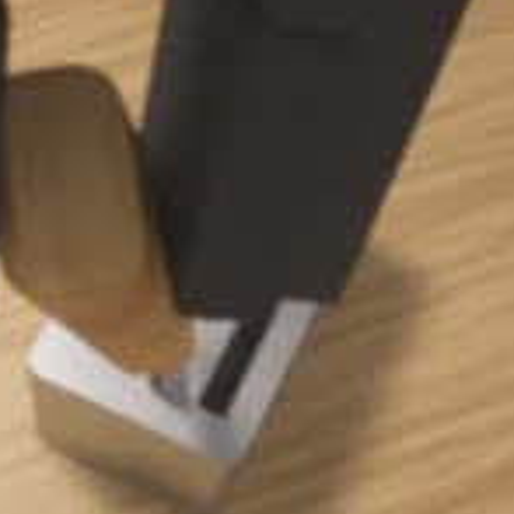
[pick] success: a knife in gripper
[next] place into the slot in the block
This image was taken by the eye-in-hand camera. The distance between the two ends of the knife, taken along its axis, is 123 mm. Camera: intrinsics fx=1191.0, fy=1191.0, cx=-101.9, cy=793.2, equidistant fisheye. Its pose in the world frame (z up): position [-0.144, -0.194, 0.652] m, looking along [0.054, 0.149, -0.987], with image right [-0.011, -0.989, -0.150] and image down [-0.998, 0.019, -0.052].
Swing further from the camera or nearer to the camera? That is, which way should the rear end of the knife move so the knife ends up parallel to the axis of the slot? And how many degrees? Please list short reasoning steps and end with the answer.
Lower end at (182, 354)
50 mm back along its center line: (154, 313)
If it were straight, that would be at (208, 209)
The difference has a component of 103.5 px nearer to the camera
At about 6.31 px/mm, that's 103.5 / 6.31 = 16.4 mm
Its rear end leans asin(16.4 / 50) = 19° that way, so its lower end points further from the camera
So: further, 19°

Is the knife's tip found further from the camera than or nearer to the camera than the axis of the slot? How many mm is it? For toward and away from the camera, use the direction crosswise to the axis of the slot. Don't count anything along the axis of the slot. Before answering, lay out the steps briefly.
Lower end at (182, 354), slot at (240, 350)
Gap along the axis ≈ 7.8 mm
Pushed straight in, it lands at (179, 372)
Its miss has a component of 36.5 px nearer to the camera
Scale that way ≈ 4.92 px/mm
Offset = 36.5 / 4.92 = 7.4 mm
So: nearer, 7.4 mm

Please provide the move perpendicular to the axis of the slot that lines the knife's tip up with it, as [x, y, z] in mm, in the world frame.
[4.2, -11.5, 0.0]

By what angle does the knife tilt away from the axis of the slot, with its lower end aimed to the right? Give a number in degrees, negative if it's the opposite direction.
4

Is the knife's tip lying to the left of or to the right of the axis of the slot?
left

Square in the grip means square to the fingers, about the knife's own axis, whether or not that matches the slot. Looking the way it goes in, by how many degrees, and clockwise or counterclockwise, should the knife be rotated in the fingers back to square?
It should be rotated 5° clockwise back to square.

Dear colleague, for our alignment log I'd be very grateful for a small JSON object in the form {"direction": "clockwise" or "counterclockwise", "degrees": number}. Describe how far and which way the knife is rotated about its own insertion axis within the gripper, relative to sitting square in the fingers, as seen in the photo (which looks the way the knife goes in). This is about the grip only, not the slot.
{"direction": "counterclockwise", "degrees": 5}

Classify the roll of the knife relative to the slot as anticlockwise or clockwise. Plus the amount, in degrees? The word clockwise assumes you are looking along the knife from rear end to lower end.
anticlockwise, 31°

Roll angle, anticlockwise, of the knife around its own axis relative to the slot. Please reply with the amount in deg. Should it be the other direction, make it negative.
31

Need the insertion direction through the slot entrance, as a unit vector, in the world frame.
[0.00, 0.00, -1.00]

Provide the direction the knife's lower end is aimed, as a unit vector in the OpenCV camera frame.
[0.30, -0.25, 0.92]
